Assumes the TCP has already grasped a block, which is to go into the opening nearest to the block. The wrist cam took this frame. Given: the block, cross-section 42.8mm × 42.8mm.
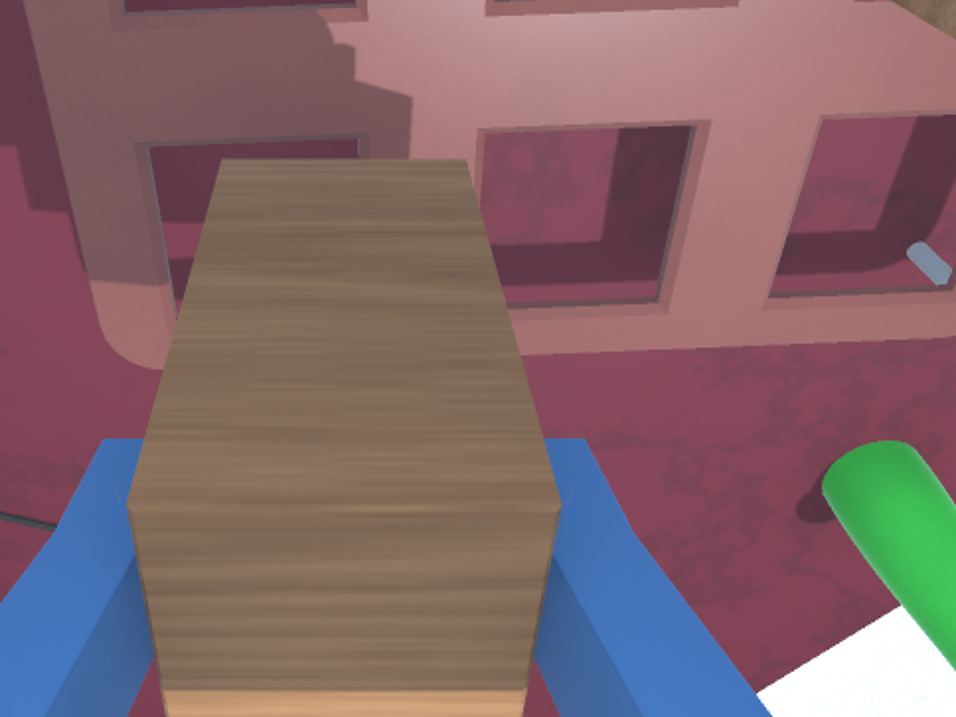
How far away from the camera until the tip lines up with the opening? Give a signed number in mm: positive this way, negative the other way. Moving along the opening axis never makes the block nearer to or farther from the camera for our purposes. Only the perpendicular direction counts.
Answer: 10
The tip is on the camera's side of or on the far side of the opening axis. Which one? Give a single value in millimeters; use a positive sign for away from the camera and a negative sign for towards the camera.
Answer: -10
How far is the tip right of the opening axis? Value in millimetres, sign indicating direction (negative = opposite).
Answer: 17
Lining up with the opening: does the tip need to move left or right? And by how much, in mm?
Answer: 17 mm left
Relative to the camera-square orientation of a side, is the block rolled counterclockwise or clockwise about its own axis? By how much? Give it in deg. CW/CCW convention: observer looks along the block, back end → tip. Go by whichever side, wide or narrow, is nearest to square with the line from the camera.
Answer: 0 degrees
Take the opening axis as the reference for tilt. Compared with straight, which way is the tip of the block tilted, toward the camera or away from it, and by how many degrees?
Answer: Away from the camera, 3°
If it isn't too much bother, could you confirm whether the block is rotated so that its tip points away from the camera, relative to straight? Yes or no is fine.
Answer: Yes
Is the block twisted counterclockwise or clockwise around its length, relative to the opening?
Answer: Clockwise
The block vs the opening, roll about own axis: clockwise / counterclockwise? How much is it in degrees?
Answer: 2 degrees clockwise
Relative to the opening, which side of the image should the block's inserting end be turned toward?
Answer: Left
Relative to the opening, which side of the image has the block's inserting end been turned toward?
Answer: Right
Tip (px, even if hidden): (343, 266)
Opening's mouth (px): (261, 241)
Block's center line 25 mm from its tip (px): (343, 337)
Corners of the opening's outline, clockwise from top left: (144, 151), (359, 142), (362, 320), (175, 328)
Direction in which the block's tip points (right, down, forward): [0.00, -0.59, 0.81]
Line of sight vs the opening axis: 30 degrees
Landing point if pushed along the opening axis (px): (340, 202)
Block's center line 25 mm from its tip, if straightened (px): (348, 343)
